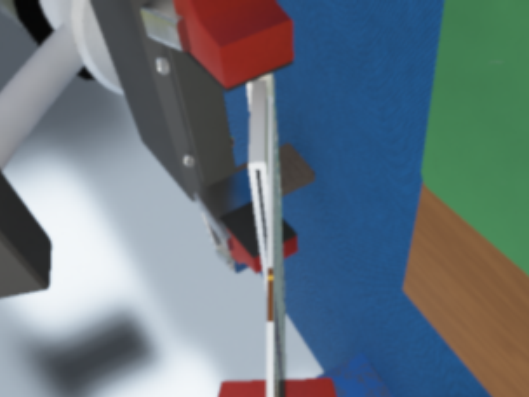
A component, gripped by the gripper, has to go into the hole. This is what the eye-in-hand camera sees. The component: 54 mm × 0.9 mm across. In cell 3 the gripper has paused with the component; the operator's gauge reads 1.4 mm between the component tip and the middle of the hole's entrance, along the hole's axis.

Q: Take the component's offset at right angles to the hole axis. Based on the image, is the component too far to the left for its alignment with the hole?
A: No

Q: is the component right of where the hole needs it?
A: yes

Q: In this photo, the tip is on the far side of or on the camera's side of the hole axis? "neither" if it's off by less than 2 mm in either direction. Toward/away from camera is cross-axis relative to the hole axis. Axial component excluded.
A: Camera's side

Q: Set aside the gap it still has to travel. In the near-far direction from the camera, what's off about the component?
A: It's too near the camera.
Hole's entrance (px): (267, 249)
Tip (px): (278, 204)
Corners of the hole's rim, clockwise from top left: (255, 172), (260, 172), (274, 302), (271, 302)
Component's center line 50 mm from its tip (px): (279, 362)
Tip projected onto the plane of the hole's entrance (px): (278, 201)
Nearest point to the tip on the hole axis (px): (267, 253)
